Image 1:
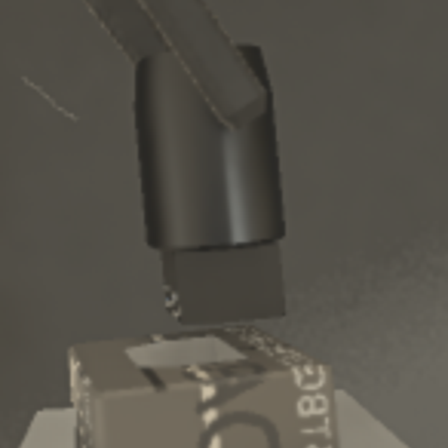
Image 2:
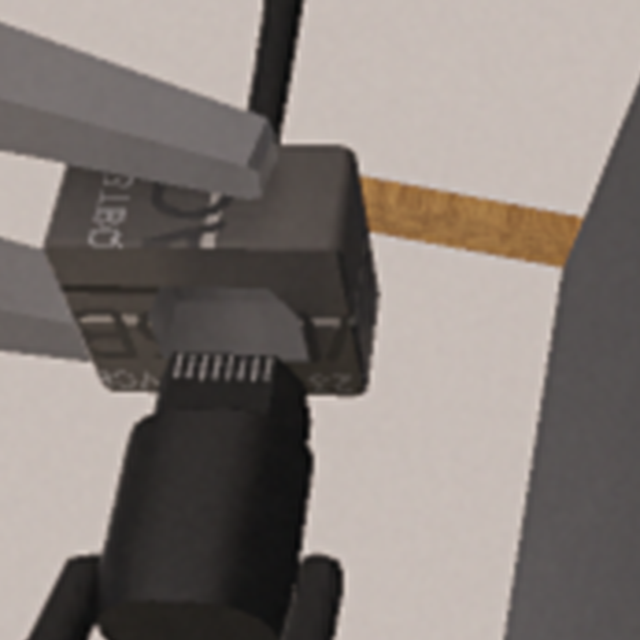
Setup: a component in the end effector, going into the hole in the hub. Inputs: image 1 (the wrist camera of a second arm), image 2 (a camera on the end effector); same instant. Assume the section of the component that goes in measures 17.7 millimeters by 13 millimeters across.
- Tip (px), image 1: (221, 312)
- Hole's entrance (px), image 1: (180, 351)
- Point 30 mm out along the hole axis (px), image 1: (159, 128)
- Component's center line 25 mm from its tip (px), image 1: (203, 128)
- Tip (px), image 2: (234, 386)
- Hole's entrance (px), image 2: (225, 324)
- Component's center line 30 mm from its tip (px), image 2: (195, 599)
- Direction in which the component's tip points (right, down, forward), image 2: [0.05, -0.85, 0.53]
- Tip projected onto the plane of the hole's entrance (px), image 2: (240, 357)
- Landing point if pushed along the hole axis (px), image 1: (224, 346)

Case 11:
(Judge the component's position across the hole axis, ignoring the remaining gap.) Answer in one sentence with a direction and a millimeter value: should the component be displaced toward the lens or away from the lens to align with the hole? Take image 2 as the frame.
It should be displaced 5.7 mm toward the lens.

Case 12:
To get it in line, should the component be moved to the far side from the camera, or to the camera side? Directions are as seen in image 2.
To the camera side, 5.7 mm.

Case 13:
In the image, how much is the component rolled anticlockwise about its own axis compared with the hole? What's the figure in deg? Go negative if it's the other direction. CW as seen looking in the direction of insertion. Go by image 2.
-2

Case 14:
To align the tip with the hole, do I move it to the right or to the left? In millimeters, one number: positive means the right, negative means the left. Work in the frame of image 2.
-2.5

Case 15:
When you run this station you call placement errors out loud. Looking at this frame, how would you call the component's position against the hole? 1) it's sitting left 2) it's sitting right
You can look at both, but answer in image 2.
2

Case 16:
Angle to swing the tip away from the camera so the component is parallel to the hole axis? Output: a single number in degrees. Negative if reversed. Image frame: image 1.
0
